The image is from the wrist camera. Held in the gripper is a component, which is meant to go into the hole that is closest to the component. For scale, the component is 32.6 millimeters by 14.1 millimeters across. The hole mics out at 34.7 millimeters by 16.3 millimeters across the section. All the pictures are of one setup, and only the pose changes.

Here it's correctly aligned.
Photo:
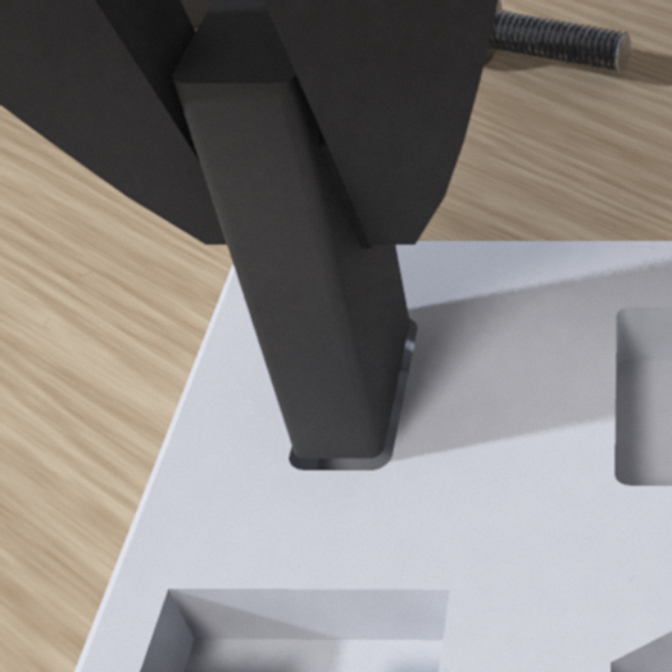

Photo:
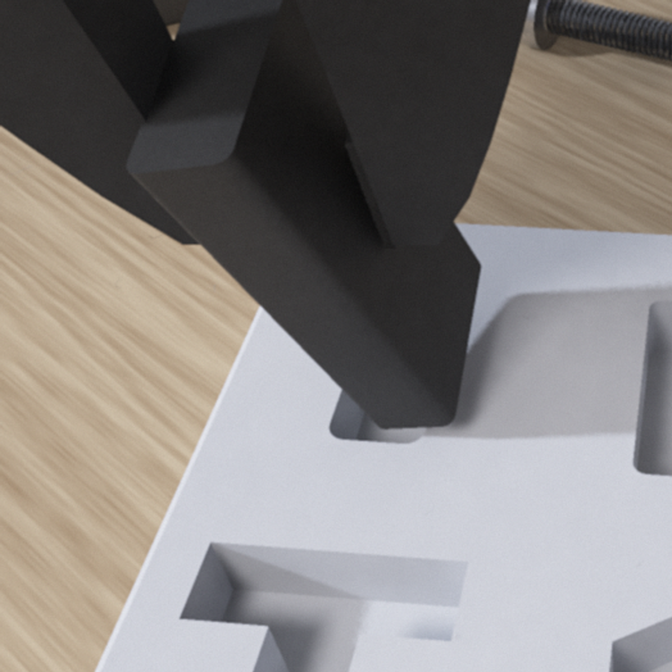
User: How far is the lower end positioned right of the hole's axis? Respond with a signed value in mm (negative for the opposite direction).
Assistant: 6
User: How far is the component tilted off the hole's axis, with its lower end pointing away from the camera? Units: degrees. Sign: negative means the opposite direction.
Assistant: 8
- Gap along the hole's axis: 8 mm

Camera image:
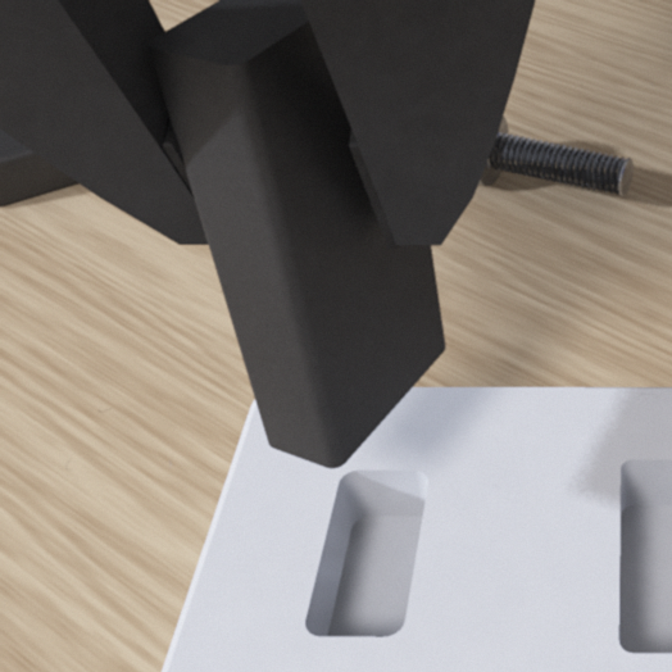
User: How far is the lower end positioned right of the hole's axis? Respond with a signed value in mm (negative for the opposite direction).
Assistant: 5
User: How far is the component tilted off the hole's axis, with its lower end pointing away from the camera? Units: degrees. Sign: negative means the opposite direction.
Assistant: -3
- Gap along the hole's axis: 26 mm
